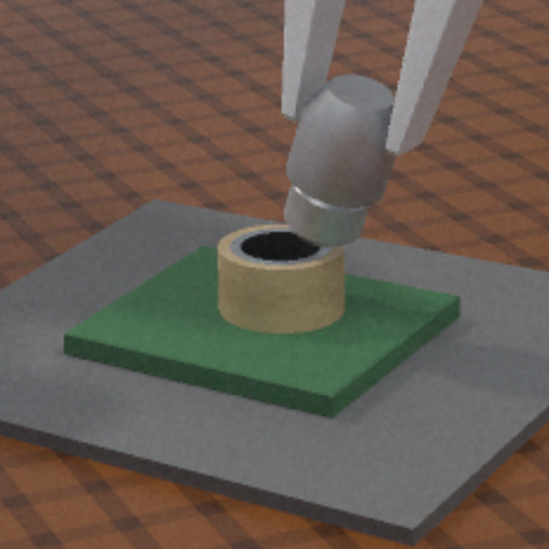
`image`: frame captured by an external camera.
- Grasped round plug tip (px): [319, 231]
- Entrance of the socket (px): [280, 246]
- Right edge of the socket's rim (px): [321, 246]
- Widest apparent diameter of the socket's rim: 81 px
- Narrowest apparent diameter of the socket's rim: 29 px
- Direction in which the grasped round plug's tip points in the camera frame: [-0.13, 0.84, 0.53]
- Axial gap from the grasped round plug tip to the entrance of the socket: 4 mm
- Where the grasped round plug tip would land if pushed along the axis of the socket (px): [319, 246]
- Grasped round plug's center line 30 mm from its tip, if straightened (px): [318, 102]
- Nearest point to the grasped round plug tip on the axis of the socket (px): [280, 231]
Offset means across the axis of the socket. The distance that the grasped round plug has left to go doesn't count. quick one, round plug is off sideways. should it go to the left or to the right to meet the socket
to the left
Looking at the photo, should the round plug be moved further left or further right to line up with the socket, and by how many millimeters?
Further left, 9 mm
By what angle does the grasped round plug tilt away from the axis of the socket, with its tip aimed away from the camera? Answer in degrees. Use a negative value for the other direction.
11.8
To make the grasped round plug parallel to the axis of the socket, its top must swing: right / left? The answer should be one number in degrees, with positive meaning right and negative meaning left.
-14.2
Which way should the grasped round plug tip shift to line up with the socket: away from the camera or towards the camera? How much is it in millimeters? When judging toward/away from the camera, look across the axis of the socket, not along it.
0 mm
